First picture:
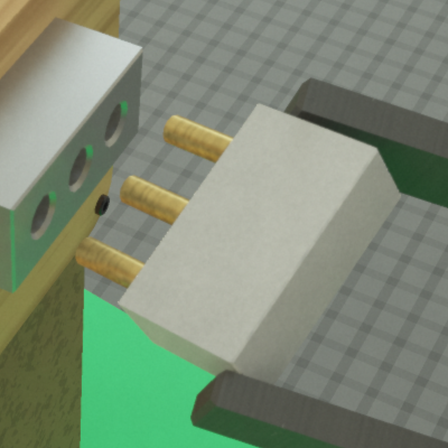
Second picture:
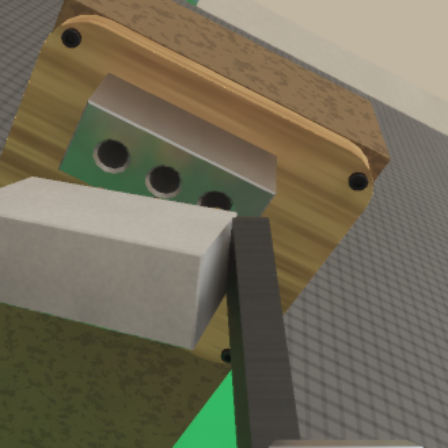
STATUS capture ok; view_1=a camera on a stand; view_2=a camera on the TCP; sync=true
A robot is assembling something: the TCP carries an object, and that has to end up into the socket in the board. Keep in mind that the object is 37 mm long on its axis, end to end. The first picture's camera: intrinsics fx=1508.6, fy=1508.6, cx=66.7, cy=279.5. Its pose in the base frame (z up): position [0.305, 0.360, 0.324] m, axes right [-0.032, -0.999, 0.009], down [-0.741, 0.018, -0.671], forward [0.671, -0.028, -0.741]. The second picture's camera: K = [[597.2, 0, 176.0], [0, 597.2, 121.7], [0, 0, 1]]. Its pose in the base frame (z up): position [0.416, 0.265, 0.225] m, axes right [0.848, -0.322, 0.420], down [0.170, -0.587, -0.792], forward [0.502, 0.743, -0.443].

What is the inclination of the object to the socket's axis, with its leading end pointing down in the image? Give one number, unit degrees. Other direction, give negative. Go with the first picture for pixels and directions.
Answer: -3

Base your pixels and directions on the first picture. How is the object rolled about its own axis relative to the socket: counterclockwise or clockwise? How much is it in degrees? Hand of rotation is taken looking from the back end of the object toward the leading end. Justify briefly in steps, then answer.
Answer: Across its leading end, its midline runs from (78, 261) to (180, 118)
Matched to the socket, that would run from (66, 237) to (190, 143)
So it's rolled about 24° counterclockwise
So: Counterclockwise, 24°

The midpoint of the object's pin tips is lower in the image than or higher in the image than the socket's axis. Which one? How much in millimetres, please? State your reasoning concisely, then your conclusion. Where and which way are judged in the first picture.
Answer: Leading end at (130, 189), socket at (80, 168)
Gap along the axis ≈ 8.6 mm
Pushed straight in, it lands at (82, 171)
Its miss has a component of 2.2 px down in the image
Scale that way ≈ 6.34 px/mm
Offset = 2.2 / 6.34 = 0.3 mm
So: Lower, 0.3 mm

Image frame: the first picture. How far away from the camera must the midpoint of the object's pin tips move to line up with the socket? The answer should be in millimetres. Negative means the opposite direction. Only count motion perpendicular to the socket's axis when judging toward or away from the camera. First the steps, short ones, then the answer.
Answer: The first picture: leading end at (130, 189), socket at (80, 168)
The second picture: leading end at (156, 208), socket at (164, 181)
Let g be the gap along the axis, d the offset away from the first picture's camera, and s the offset downward in the first picture
s ≈ 0.4 mm
In the first picture it looks 8.4 mm out along the axis: 0.94 g + 0.34 d = 8.4
In the second picture it looks 0.2 mm across the axis (right is positive): 0.57 d - 0.82 s = 0.2
Solving: g = 8.6 mm, d = 0.9 mm
So: -0.9

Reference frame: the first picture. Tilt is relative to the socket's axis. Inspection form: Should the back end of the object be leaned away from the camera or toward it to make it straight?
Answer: The back end should be leaned 20° away from the camera.

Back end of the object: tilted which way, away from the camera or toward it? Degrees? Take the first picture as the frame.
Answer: Toward the camera, 20°
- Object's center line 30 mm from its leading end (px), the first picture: (279, 258)
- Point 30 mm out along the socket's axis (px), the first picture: (255, 235)
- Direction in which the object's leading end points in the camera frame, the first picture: [-0.69, -0.37, 0.62]
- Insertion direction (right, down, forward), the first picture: [-0.88, -0.36, 0.32]
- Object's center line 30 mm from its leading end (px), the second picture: (89, 257)
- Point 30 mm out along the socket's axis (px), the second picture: (132, 275)
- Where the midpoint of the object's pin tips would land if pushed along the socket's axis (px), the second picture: (163, 186)
